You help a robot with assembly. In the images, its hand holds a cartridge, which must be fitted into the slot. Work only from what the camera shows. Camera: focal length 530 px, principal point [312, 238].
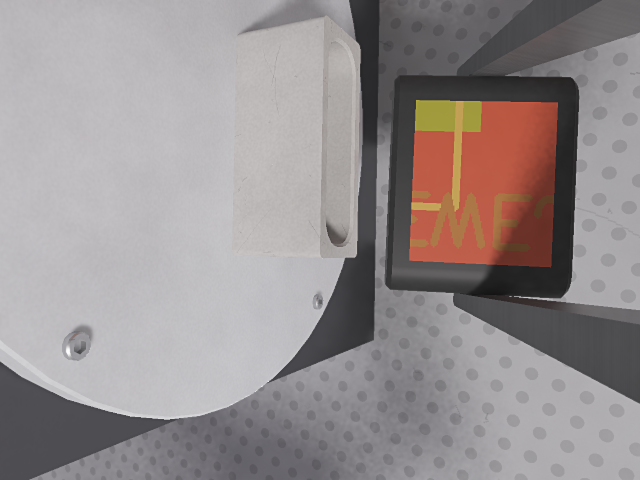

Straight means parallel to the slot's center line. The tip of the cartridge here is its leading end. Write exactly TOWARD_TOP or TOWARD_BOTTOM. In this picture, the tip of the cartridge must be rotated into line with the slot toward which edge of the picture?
TOWARD_BOTTOM

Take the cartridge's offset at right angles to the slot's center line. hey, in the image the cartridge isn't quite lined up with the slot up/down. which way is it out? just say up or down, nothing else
down

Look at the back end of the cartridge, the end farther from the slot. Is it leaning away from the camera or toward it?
Away

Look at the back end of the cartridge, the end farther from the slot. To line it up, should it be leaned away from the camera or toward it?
Toward it

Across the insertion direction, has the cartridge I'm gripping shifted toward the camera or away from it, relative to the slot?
It has shifted toward the camera.

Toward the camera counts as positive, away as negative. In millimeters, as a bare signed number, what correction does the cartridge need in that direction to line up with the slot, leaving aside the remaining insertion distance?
-5

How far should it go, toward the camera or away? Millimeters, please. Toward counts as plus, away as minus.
-5 mm
